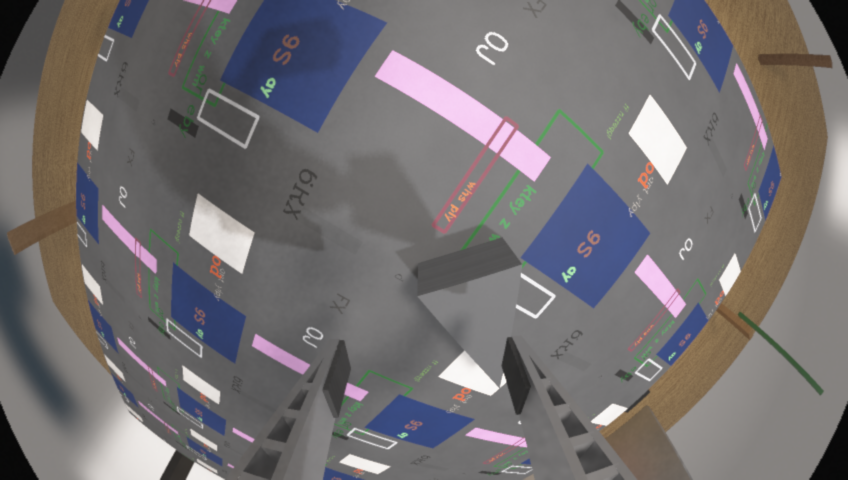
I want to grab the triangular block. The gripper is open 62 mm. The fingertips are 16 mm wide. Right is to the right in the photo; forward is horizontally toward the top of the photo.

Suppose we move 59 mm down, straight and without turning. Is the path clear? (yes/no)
no
